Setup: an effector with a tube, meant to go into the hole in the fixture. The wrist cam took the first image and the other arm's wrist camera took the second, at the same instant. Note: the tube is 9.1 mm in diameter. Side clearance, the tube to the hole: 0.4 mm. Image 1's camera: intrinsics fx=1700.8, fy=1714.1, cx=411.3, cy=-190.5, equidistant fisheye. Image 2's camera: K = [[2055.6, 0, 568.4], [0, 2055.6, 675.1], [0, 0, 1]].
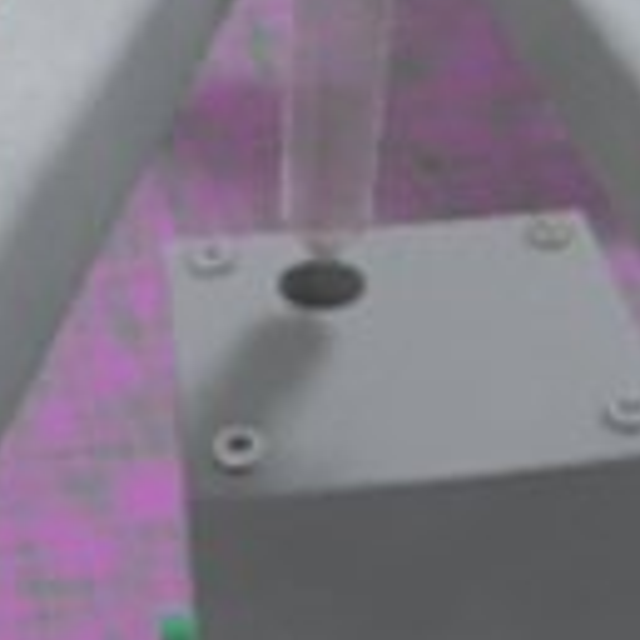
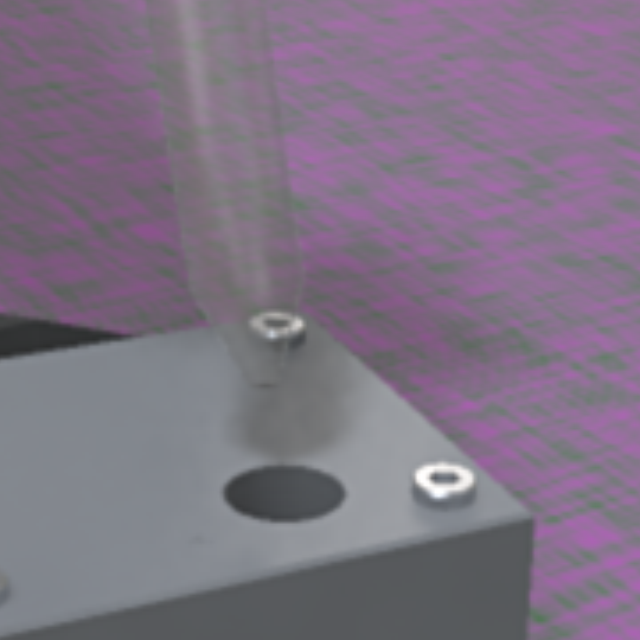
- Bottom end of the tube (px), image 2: x=263, y=386
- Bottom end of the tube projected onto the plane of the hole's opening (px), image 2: x=264, y=466
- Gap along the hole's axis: 0.0073 m
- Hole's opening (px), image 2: x=284, y=493
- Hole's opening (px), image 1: x=321, y=284
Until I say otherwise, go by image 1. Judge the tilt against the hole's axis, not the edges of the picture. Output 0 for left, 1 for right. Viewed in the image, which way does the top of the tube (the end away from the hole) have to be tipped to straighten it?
0
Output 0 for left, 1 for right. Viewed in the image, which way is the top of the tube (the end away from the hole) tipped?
1
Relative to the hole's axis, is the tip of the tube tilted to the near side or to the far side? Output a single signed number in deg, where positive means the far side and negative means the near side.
+21
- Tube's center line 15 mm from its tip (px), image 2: x=234, y=196
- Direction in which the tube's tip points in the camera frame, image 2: [0.11, 0.96, 0.25]
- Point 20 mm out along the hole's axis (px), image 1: x=320, y=128
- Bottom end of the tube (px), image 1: x=323, y=255
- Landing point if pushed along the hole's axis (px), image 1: x=323, y=310
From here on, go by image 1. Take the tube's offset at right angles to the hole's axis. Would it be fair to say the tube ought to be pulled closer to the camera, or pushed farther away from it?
pushed
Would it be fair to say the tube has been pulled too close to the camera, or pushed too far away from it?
pulled
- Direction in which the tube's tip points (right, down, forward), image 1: [-0.08, 0.76, 0.64]
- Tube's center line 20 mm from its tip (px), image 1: x=331, y=136
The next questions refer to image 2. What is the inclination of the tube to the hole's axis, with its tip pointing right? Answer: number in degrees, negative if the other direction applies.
+8
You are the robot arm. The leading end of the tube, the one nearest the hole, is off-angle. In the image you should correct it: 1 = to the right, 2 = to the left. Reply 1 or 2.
2
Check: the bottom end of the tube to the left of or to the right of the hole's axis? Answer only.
Left
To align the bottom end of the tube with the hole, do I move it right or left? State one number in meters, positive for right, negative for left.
+0.0016
